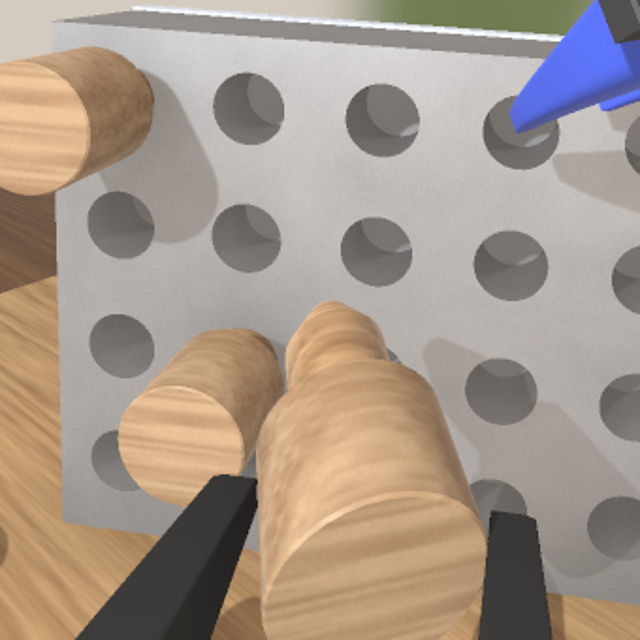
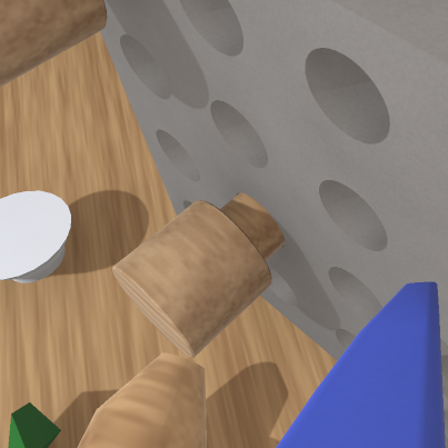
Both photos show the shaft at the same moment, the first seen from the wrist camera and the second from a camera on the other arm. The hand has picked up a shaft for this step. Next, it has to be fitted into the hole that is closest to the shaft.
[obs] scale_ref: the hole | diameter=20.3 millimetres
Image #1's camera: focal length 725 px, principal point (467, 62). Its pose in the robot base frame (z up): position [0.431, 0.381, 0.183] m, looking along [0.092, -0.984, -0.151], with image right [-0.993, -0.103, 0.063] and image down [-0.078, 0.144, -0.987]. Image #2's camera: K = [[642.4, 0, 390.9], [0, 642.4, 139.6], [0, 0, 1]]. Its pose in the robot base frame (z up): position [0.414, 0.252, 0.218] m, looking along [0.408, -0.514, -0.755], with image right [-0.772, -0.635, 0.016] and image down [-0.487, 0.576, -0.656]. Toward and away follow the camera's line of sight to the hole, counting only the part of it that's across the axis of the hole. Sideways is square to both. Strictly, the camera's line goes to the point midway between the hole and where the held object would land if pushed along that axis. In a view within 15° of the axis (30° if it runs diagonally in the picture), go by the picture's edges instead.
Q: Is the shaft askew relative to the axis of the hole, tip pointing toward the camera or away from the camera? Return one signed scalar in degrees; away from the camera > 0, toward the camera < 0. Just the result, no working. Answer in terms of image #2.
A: 4
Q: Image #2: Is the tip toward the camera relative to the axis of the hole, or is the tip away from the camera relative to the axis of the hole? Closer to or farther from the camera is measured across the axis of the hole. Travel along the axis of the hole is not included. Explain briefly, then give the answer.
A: Image #2: tip at (183, 361), hole at (352, 216)
Image #1: tip at (328, 317), hole at (376, 252)
Let g be the gap along the axis, d the offset away from image #2's camera, and s the offset downward in image #2
s ≈ -2.1 mm
In image #2 it looks 39.8 mm out along the axis: 0.91 g + 0.4 d = 39.8
In image #1 it looks 16.4 mm out along the axis: 0.44 g + 0.9 d + 0.01 s = 16.4
Solving: g = 45.5 mm, d = -4.0 mm
Answer: toward
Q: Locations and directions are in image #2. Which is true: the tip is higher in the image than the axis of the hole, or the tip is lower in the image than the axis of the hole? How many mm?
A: 2.1 mm higher
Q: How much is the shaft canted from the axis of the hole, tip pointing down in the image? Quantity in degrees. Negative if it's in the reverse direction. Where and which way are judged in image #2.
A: -24
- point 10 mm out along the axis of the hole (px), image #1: (367, 267)
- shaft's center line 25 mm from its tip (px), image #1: (344, 399)
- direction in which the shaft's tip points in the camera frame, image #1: [-0.29, -0.28, 0.91]
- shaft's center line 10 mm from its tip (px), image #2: (157, 419)
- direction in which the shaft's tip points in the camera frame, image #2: [0.27, -0.80, 0.54]
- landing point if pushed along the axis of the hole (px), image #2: (351, 204)
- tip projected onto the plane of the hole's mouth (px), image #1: (376, 236)
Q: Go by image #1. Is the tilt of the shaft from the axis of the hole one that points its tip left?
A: yes
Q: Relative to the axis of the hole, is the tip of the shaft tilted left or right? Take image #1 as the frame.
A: left
